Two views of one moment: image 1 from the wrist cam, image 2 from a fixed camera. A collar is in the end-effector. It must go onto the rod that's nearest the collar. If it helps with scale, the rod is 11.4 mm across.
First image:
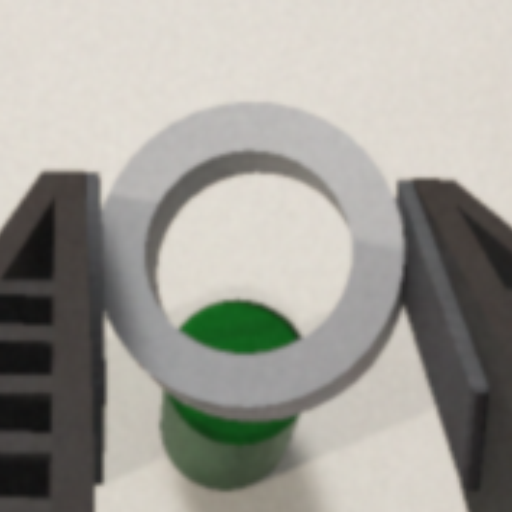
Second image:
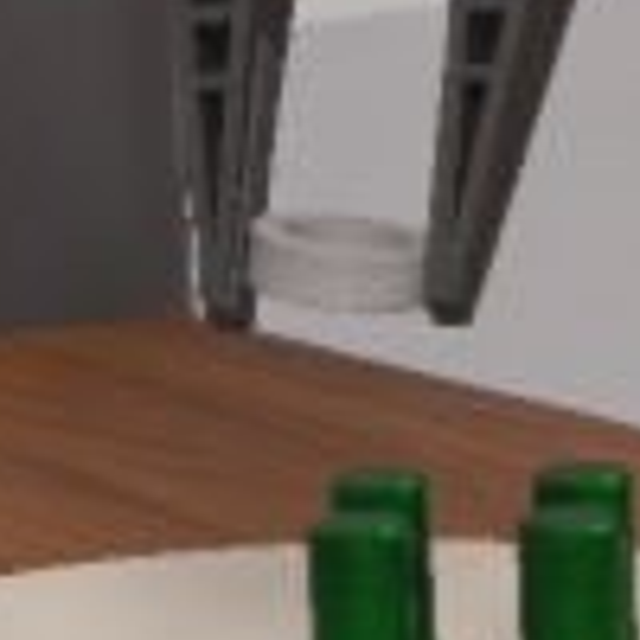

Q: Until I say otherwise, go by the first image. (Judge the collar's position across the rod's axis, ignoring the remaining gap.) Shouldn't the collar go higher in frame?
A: No
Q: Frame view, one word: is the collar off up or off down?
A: up
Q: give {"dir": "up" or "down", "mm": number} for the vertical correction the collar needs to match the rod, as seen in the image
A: {"dir": "down", "mm": 1.8}
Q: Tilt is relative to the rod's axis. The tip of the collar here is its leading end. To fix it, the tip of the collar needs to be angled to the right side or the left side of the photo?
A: It needs to be angled to the left side.
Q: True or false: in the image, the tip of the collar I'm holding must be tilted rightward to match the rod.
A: False
